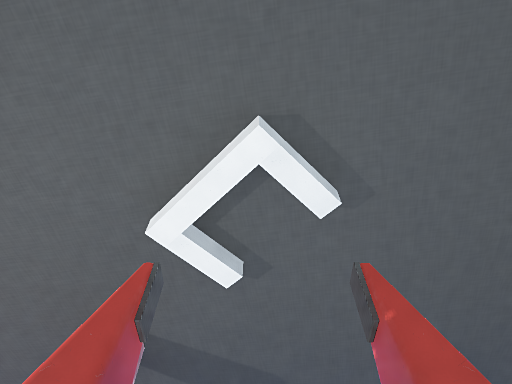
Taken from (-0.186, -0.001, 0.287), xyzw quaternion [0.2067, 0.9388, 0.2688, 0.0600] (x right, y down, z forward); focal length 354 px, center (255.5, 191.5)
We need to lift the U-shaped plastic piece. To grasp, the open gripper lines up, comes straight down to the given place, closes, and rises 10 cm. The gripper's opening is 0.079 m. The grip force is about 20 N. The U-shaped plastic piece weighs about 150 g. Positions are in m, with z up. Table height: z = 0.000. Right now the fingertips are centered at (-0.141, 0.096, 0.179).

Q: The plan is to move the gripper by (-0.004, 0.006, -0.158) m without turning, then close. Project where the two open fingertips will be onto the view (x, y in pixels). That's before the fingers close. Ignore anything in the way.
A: (214, 134) and (313, 134)

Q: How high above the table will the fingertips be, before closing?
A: 0.021 m

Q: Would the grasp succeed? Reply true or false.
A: false
